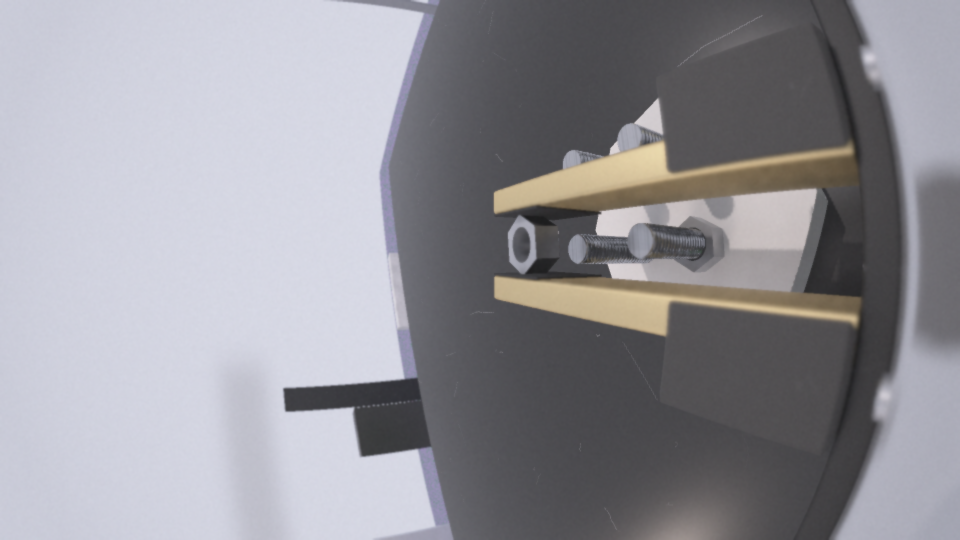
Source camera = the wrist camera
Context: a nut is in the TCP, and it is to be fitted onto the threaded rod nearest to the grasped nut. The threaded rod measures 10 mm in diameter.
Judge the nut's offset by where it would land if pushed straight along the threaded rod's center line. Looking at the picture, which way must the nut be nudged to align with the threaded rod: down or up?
Down
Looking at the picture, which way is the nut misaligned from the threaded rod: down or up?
Up
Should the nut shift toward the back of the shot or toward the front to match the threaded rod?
Toward the front
